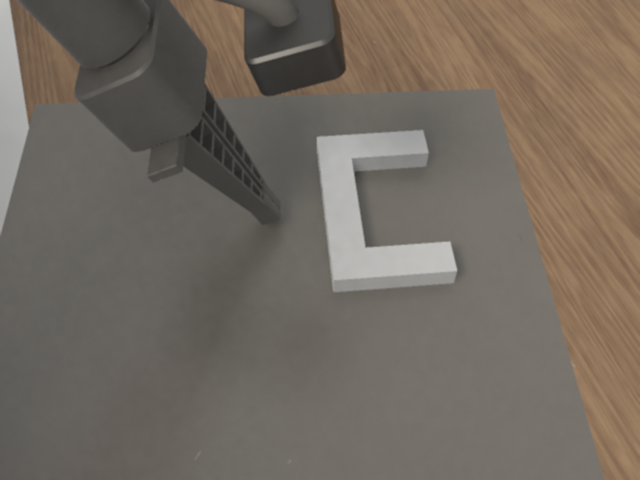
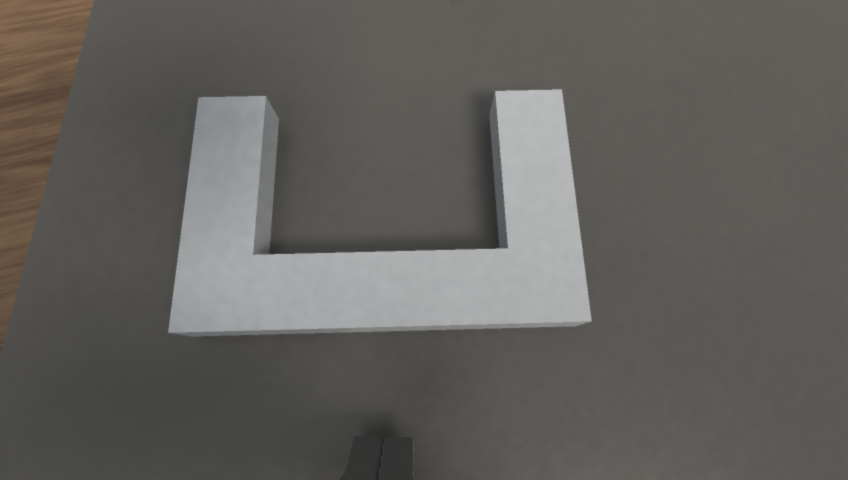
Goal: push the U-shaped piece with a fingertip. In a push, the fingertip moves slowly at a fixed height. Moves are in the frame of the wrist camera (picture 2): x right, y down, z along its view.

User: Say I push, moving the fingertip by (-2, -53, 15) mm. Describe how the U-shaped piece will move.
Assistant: It slides along with almost no turn.

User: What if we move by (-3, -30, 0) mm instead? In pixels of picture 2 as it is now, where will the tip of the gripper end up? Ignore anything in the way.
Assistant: (370, 348)

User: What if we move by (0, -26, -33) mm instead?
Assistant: (368, 407)
